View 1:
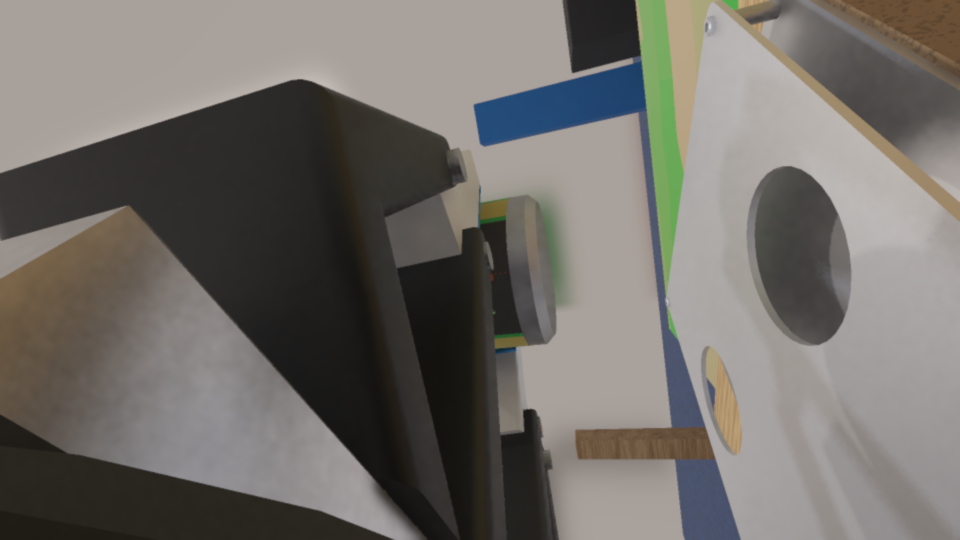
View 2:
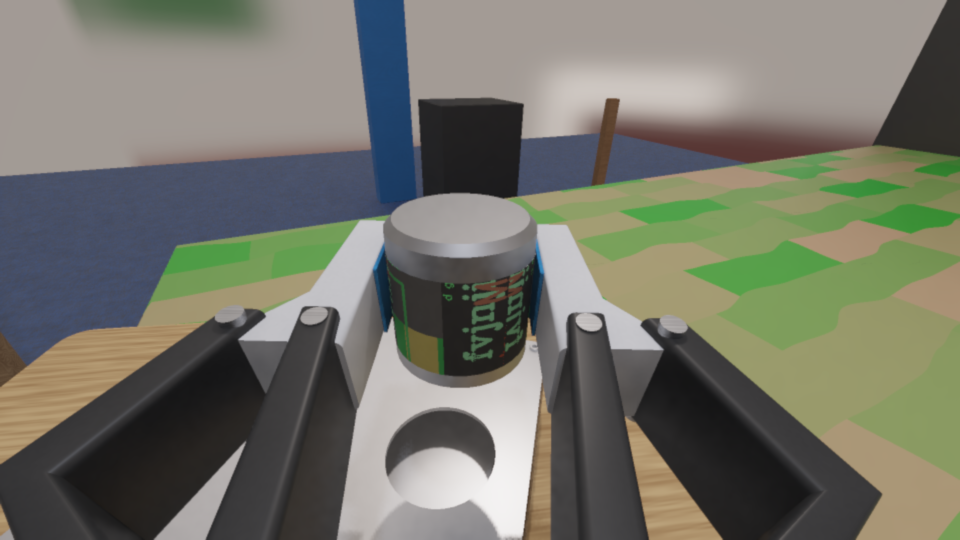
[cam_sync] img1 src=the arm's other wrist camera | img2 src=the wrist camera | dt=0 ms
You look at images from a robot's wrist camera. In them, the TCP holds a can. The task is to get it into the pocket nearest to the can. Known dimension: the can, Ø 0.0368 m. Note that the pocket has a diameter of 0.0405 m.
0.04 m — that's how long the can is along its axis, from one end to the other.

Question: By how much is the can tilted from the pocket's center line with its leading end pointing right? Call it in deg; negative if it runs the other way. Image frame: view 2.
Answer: 0
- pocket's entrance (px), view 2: (441, 451)
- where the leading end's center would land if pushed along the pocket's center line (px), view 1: (802, 233)
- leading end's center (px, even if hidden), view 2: (461, 344)
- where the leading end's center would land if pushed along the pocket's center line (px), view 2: (462, 459)
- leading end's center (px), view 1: (546, 267)
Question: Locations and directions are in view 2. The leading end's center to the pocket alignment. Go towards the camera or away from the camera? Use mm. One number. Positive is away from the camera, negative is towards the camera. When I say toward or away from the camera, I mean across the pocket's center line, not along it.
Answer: 4
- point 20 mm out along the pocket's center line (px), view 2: (439, 414)
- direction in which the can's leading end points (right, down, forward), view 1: [0.96, -0.13, -0.25]
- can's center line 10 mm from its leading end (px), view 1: (507, 272)
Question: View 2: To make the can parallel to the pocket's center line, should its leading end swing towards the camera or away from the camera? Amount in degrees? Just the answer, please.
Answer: 0 deg
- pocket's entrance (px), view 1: (787, 256)
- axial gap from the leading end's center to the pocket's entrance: 54 mm
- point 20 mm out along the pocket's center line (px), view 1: (690, 267)
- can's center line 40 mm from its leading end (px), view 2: (461, 215)
